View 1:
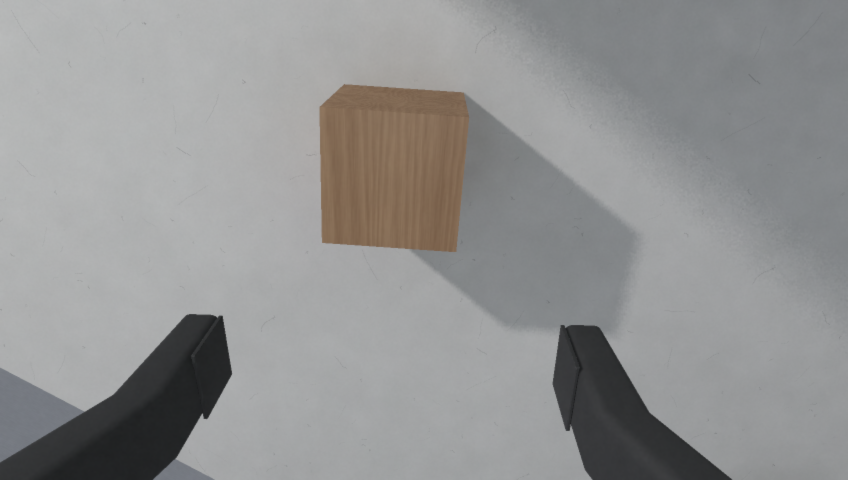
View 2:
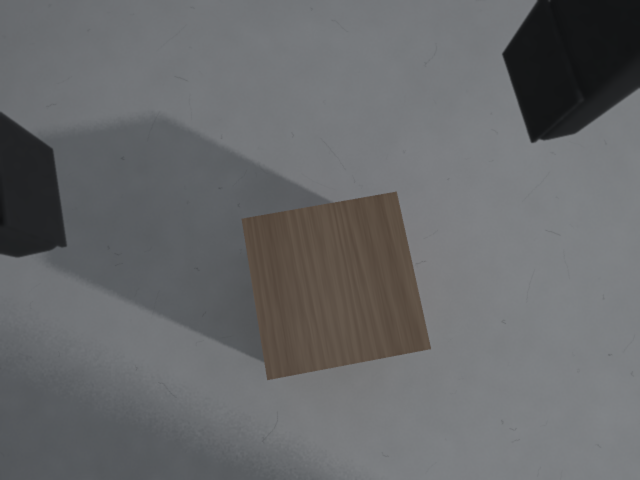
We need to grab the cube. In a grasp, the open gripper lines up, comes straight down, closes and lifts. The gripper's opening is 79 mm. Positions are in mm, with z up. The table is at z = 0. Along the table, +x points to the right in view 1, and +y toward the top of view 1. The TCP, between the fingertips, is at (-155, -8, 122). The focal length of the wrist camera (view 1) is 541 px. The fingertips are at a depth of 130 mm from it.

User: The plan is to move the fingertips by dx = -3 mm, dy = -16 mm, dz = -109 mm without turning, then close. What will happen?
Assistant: It slips out as the fingers close.

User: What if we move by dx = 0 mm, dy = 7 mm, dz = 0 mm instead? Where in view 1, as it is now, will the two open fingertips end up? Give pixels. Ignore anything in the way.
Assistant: (223, 319) and (559, 329)

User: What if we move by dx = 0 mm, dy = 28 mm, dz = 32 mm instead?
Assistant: (133, 318) and (611, 331)

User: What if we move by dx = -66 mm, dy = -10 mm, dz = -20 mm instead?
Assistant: (28, 330) and (303, 338)

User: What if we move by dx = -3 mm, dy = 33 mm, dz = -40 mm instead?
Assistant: (250, 167) and (529, 173)
